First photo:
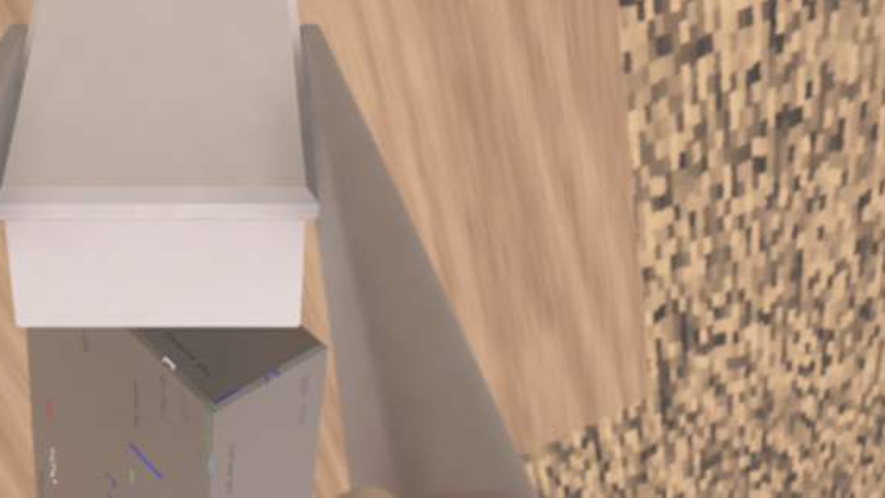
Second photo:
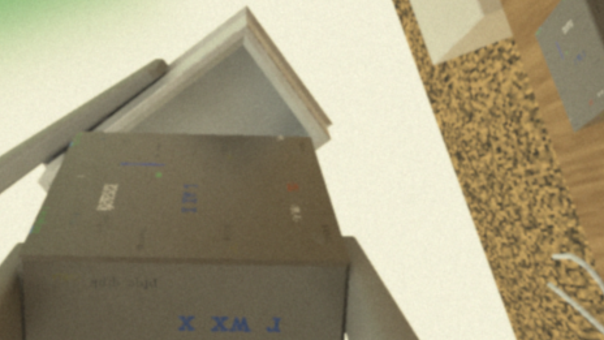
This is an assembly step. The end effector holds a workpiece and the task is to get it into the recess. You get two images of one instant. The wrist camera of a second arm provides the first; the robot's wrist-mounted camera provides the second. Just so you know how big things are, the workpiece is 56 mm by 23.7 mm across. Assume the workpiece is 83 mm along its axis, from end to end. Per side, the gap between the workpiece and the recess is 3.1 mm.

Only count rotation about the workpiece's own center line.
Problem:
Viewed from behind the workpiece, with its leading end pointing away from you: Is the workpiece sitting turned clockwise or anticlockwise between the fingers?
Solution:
Clockwise

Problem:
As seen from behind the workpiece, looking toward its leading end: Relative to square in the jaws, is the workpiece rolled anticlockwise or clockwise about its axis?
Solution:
Clockwise

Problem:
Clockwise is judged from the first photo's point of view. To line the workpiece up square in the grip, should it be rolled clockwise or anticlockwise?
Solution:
Clockwise
